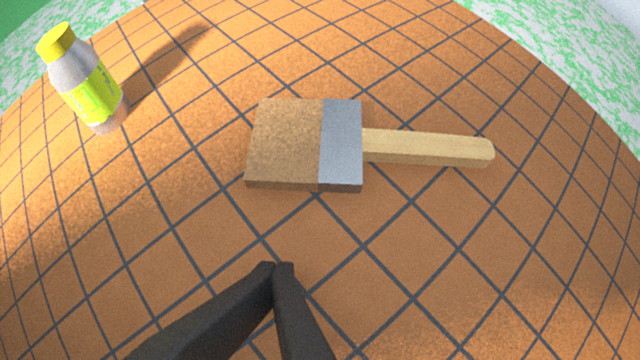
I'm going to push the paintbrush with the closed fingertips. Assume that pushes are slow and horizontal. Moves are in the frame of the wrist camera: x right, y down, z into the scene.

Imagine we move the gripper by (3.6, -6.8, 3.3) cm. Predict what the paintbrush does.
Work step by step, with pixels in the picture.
The push goes from (276, 279) to (339, 158).
In the picture, it goes mostly up.
The center of mass is at (348, 143).
The push's line passes through the center of mass.
Pushing up, through the center of mass, slides it with almost no turn.
Answer: It slides along with almost no turn.
